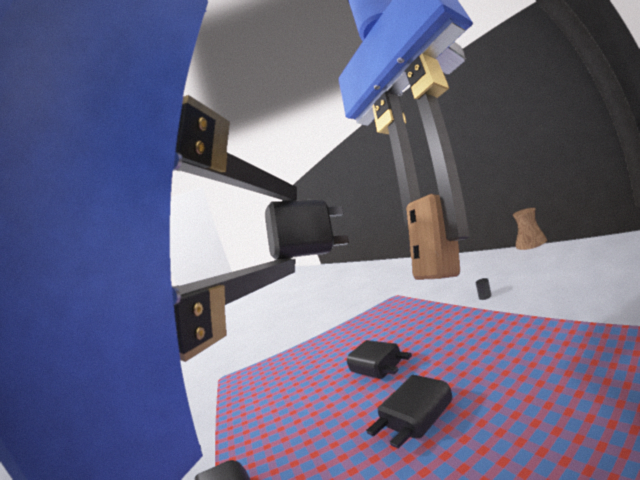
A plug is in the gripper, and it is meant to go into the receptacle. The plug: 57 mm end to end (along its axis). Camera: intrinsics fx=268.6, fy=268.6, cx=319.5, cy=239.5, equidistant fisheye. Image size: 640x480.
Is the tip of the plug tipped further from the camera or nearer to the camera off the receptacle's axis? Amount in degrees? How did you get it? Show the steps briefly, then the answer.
If it were straight, the plug would be seen about 65° from end-on
It's seen about 61° from end-on
Its back end leans 65 - 61 = 4° nearer to the camera, so its tip points further from the camera
So: Further, 4 degrees

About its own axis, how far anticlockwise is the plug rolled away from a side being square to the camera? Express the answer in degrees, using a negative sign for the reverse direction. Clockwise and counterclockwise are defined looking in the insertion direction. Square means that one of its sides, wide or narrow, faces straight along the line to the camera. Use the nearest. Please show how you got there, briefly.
Across its tip, its midline runs from (341, 207) to (348, 243)
Square to the camera, that would run from (343, 206) to (346, 244)
So it's rolled about 14° anticlockwise
So: 14

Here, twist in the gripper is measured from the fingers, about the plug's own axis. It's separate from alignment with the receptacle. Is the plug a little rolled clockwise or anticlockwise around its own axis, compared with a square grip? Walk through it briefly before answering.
Across its tip, its midline runs from (341, 207) to (348, 243)
Square in the fingers, that would run from (343, 206) to (345, 244)
So it's rolled about 15° anticlockwise
So: Anticlockwise

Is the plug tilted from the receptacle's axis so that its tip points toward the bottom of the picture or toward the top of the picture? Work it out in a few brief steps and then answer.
Tip at (344, 225)
50 mm back along its center line: (279, 230)
If it were straight, that would be at (277, 223)
The difference has a component of 6.5 px toward the bottom of the picture
At about 1.48 px/mm, that's 6.5 / 1.48 = 4.4 mm
Its back end leans asin(4.4 / 50) = 5° that way, so its tip points toward the top of the picture
So: Up

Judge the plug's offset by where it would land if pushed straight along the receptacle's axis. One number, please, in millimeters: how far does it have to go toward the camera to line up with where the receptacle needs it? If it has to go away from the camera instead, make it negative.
+53.3 mm

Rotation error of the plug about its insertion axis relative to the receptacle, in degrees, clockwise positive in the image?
-4

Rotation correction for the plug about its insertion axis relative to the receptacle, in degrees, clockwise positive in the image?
+4

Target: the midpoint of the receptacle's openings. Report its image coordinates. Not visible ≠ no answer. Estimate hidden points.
(414, 234)

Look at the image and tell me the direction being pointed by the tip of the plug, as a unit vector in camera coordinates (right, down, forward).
[0.91, -0.09, 0.40]

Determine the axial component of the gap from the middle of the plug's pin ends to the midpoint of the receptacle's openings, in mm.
22.6 mm

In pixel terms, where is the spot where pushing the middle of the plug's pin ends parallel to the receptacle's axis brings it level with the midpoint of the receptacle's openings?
(371, 226)
